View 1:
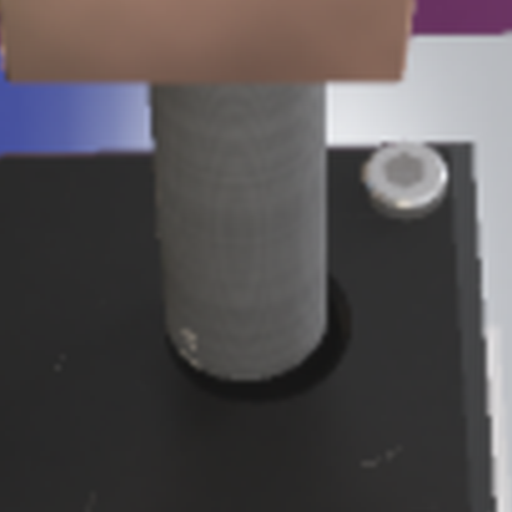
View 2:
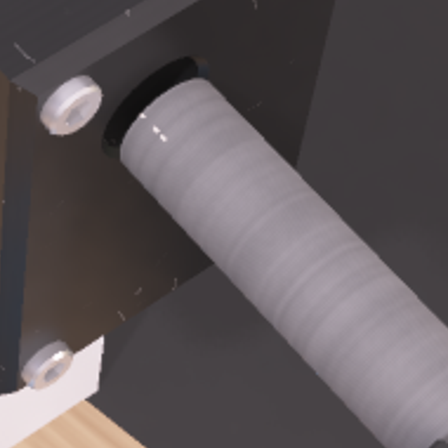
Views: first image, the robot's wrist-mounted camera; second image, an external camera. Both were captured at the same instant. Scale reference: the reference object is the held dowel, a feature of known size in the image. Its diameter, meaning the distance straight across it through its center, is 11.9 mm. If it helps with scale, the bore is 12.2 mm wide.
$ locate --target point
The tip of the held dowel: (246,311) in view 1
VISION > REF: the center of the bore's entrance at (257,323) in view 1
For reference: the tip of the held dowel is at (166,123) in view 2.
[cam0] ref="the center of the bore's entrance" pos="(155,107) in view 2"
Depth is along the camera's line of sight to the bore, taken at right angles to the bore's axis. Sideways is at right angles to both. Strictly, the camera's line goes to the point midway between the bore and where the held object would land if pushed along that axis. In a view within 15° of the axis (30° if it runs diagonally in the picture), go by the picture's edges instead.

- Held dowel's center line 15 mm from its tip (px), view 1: (241,188)
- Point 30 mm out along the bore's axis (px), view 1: (242,69)
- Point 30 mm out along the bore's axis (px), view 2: (353,317)
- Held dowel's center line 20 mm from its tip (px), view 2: (295,260)
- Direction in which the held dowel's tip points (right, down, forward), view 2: [-0.60, -0.67, 0.44]
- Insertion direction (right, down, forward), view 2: [-0.60, -0.67, 0.43]
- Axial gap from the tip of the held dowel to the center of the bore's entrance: 1.7 mm
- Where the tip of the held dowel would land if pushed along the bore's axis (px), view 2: (155,112)
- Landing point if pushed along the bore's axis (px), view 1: (246,324)

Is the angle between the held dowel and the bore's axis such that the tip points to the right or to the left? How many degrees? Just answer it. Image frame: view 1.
Left, 0.9°

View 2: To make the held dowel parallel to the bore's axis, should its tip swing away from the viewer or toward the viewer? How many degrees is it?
Toward, 0.9°

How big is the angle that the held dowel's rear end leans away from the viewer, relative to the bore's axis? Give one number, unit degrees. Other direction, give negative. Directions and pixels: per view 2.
-0.9
